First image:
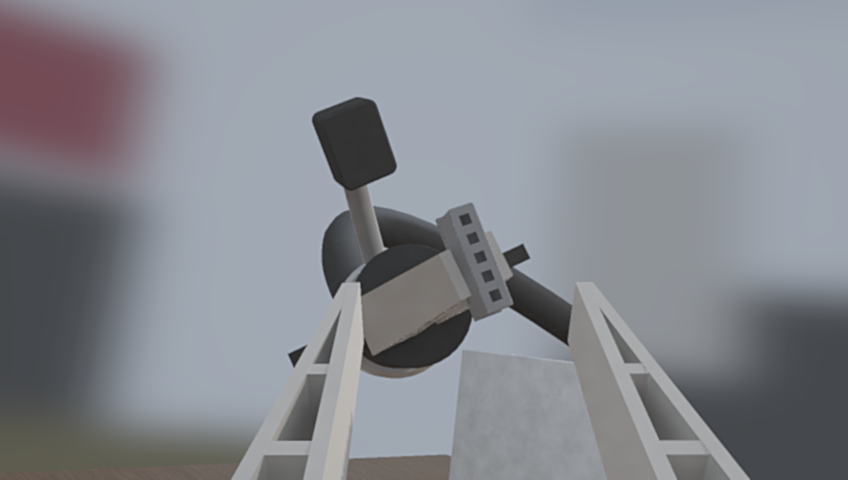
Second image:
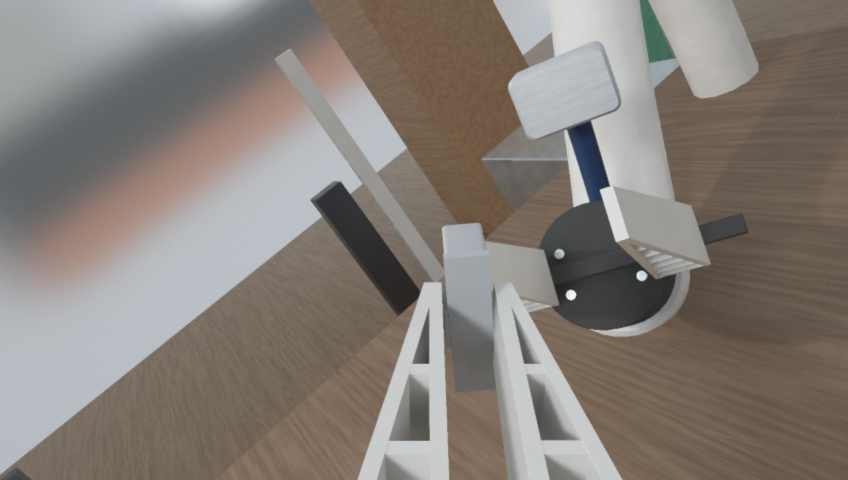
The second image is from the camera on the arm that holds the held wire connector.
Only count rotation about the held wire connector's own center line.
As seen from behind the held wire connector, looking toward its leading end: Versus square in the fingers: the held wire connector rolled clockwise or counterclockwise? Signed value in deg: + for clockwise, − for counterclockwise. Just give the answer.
-5

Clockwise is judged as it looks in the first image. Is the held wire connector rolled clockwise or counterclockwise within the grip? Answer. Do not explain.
clockwise
